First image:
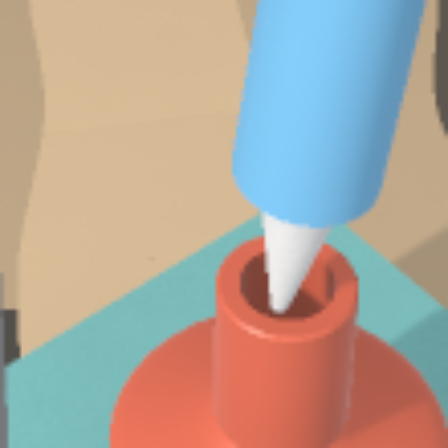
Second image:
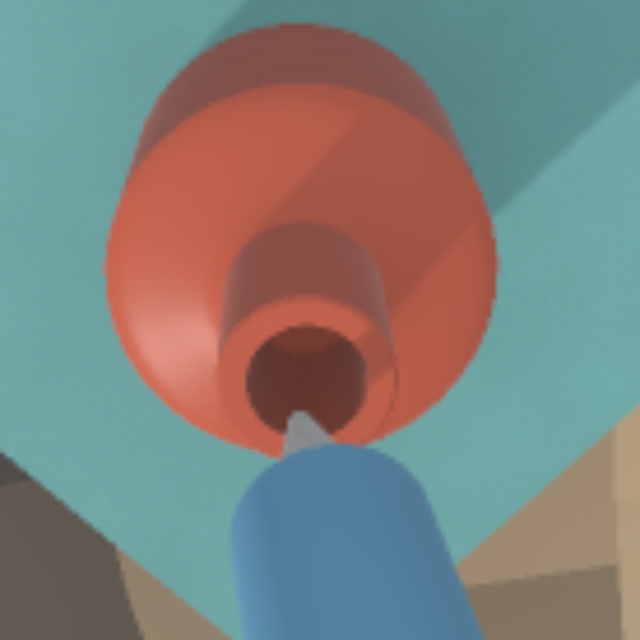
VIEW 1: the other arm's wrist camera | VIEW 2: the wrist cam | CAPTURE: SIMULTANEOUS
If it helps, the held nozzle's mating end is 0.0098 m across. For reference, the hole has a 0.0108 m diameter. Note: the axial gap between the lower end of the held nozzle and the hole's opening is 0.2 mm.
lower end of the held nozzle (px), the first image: (279, 305)
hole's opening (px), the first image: (287, 283)
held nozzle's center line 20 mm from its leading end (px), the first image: (305, 178)
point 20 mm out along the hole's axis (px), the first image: (294, 155)
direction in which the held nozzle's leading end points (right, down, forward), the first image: [-0.10, 0.77, 0.63]
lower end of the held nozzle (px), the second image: (300, 420)
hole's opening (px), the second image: (307, 382)
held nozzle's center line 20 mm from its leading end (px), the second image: (330, 529)
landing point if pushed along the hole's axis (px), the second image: (299, 419)
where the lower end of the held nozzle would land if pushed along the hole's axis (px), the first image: (279, 306)

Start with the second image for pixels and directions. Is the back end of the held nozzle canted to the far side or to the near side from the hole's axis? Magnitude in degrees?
0°

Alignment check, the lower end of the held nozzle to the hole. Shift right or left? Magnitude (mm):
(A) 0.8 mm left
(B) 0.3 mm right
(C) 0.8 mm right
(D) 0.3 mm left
C

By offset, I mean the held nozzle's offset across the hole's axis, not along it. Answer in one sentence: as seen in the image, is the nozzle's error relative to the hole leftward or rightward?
Its error is leftward.

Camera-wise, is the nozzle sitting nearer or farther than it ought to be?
farther

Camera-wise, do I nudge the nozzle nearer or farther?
nearer

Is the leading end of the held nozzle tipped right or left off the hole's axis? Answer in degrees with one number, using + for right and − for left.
-6

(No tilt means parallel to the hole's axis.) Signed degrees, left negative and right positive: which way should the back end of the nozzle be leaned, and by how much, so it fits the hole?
-6°
